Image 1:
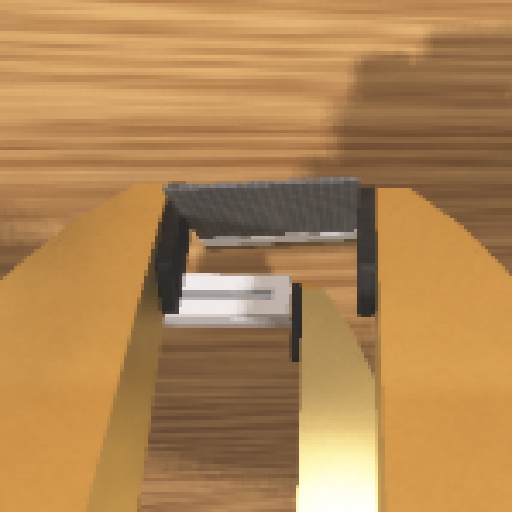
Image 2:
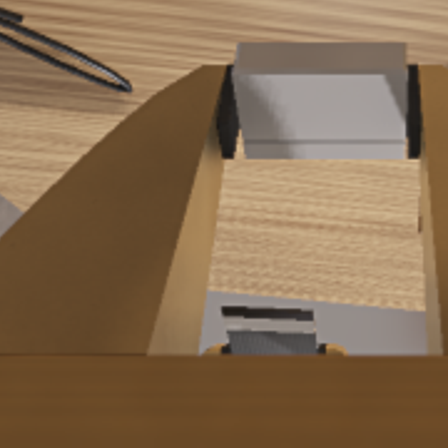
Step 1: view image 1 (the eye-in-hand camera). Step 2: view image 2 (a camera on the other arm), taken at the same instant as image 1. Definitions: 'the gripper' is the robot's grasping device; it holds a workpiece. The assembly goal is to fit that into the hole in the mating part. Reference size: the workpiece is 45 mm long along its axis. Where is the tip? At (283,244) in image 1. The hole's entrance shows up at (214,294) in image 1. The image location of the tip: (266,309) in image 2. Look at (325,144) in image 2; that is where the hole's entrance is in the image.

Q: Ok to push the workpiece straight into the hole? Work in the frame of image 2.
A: No. Roll the workpiece 3 degrees clockwise, as seen from its back end. Shift the workpiece 17.2 mm to the right and 3.2 mm toward the viewer. Then guide it straight in.
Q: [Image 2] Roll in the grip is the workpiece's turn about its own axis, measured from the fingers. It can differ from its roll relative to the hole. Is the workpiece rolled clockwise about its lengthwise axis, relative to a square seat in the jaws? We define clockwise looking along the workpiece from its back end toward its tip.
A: no
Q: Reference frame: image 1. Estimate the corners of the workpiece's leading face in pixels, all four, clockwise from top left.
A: (208,245), (357,237), (357,243), (209,250)
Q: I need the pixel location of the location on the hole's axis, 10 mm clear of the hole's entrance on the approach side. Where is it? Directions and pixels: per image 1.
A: (209,288)
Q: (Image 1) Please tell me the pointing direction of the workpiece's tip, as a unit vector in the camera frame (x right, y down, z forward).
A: [-0.01, 0.20, 0.98]
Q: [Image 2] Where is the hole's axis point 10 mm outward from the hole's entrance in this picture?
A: (327,176)
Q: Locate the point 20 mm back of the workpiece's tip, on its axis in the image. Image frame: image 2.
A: (274,349)
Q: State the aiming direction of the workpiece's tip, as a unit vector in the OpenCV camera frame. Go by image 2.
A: [-0.01, -0.71, -0.70]
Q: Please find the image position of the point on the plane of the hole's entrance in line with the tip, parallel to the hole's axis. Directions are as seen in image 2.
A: (239,142)
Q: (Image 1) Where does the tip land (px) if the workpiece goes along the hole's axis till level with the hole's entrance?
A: (298,293)
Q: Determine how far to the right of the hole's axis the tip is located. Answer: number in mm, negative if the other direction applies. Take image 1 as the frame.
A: 17.5
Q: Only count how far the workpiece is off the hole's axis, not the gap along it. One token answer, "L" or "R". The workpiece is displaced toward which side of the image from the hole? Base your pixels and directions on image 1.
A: R
